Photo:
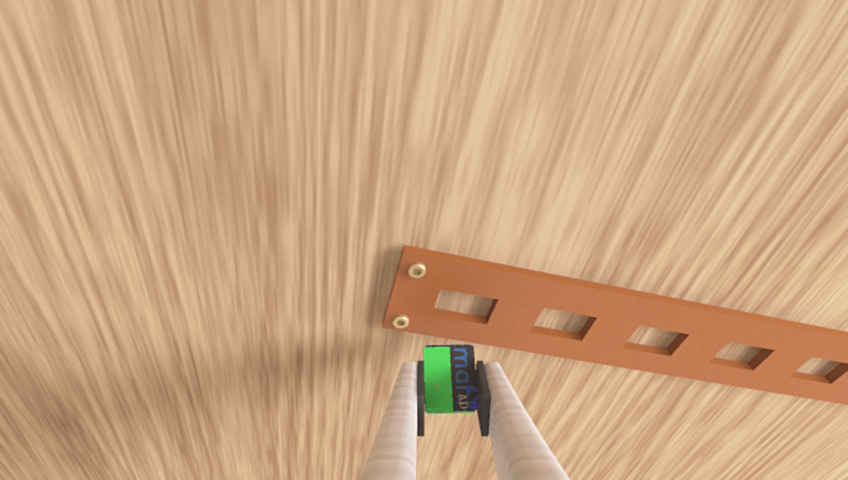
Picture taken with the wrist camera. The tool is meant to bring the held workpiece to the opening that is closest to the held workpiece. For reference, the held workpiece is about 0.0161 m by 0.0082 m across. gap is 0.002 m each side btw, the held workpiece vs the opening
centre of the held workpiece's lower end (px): [447, 347]
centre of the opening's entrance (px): [464, 307]
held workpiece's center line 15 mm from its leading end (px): [450, 394]
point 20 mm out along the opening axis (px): [470, 353]
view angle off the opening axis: 44°
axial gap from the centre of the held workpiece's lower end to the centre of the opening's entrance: 10 mm
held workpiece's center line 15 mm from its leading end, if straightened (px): [450, 385]
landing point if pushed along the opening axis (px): [446, 325]
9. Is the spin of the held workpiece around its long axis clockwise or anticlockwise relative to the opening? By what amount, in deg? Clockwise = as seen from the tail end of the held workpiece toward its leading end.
14° anticlockwise
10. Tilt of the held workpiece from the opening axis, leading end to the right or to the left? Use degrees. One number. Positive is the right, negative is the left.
+2
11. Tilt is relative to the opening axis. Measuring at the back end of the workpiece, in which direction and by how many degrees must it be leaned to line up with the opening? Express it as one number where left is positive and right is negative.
-2°
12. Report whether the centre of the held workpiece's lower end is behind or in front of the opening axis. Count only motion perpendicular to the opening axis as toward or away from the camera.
behind
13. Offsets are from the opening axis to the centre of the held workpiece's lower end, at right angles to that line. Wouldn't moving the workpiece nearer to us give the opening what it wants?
Yes
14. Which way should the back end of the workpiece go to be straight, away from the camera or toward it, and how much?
Toward the camera, 26 degrees.
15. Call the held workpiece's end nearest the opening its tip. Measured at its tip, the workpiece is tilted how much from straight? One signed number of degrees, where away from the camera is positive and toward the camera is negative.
-26°
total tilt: 26°
